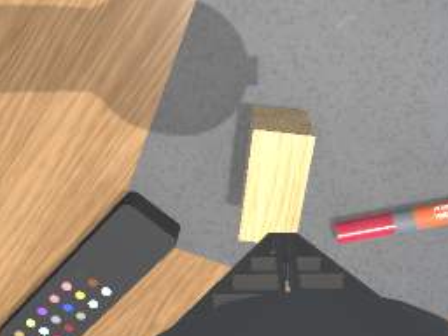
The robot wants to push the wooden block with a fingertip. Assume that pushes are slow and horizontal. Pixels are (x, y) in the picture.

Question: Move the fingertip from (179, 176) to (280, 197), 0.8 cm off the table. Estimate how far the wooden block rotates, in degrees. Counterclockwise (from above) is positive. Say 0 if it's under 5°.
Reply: 56
